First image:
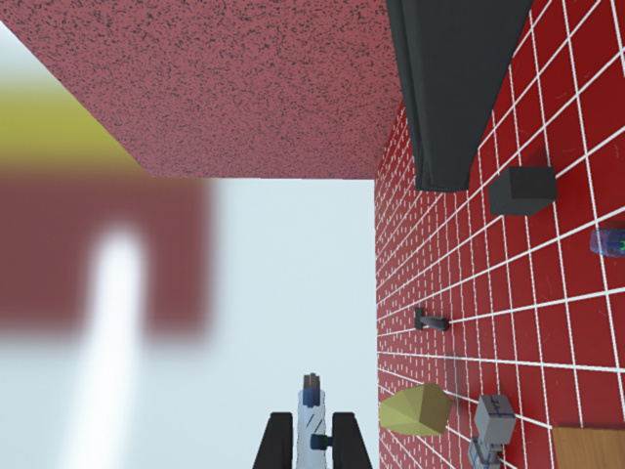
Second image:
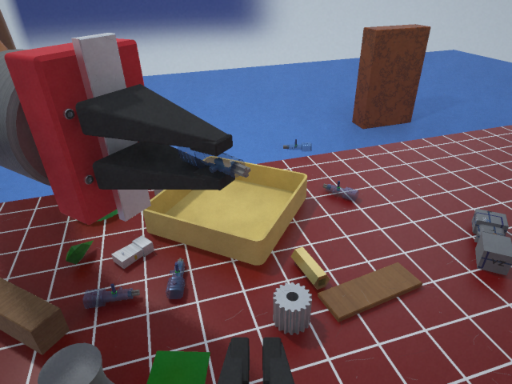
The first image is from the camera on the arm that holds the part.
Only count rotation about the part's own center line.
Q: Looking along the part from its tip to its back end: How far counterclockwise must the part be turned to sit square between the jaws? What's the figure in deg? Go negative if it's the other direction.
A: -12
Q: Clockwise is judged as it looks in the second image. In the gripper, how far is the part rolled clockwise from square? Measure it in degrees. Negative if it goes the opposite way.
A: -12
